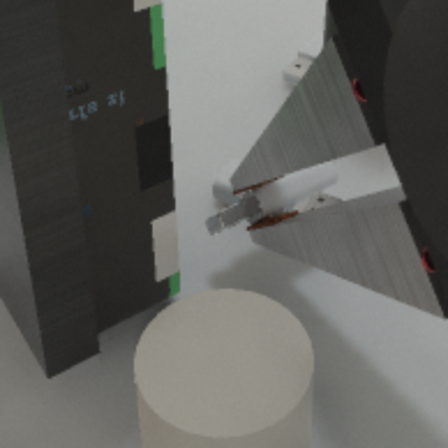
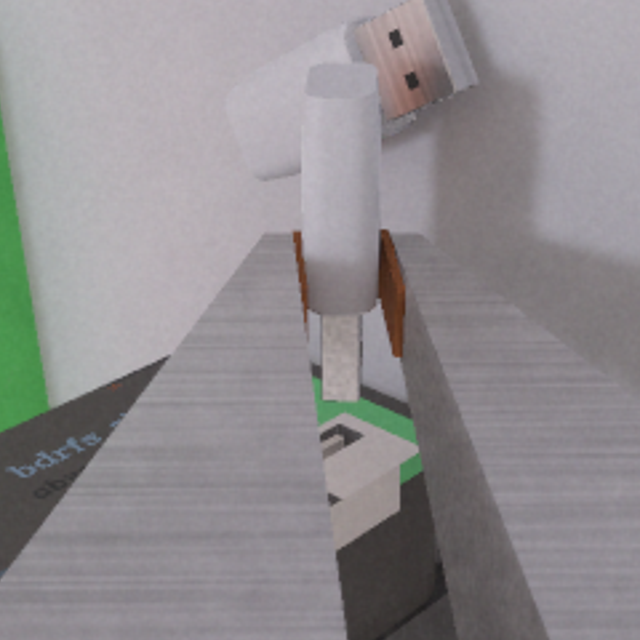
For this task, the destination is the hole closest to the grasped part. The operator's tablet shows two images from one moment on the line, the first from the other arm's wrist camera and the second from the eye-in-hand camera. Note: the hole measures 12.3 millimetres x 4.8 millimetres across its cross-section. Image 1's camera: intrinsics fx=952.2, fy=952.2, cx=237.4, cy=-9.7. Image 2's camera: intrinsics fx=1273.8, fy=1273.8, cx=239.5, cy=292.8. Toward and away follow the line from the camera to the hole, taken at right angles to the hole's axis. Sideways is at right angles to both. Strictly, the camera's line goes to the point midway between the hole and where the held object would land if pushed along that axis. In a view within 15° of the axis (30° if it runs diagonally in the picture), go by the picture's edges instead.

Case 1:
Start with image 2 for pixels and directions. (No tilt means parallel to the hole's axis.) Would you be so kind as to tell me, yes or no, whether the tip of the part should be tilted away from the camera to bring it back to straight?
No

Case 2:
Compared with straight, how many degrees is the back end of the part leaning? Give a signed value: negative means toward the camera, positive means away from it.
-1.5°

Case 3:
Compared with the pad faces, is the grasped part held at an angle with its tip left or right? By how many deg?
1.8° right

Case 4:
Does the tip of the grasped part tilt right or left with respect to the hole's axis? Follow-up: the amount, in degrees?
0.6° left

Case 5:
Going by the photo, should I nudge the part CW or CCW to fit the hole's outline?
Nudge it 39.8° CW.

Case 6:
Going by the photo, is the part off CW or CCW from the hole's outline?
It's off 39.8° CCW.

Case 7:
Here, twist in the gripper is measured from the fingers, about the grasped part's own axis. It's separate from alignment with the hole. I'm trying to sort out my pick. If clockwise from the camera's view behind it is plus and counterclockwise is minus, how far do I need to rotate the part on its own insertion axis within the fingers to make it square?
-6.8°

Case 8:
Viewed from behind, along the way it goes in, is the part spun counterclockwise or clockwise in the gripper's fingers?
clockwise

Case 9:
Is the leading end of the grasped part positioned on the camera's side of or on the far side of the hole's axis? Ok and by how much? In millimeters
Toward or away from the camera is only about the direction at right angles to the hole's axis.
5.6 mm to the camera's side

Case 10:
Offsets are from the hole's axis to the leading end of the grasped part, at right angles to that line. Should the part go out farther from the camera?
Yes

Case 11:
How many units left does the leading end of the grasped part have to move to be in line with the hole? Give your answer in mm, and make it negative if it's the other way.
3.0

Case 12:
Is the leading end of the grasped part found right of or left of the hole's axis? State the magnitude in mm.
3.0 mm right

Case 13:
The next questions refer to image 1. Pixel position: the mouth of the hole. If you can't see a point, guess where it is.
(159, 237)

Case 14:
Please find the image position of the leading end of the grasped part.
(213, 224)

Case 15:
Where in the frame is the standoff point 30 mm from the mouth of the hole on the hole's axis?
(251, 194)

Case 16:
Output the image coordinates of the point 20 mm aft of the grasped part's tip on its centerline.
(275, 196)

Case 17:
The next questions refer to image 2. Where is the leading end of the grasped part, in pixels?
(342, 377)

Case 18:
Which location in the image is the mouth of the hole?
(320, 447)

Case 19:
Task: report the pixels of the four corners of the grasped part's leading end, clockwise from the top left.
(327, 352), (363, 353), (359, 403), (321, 402)

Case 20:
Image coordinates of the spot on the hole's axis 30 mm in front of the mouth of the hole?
(315, 235)

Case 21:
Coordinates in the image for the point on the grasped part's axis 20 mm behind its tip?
(342, 226)

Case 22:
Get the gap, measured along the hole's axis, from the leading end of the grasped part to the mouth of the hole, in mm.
13.4

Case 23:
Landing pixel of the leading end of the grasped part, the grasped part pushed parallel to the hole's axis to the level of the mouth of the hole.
(344, 470)

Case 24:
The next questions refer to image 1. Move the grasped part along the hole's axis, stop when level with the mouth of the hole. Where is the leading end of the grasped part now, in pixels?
(170, 245)
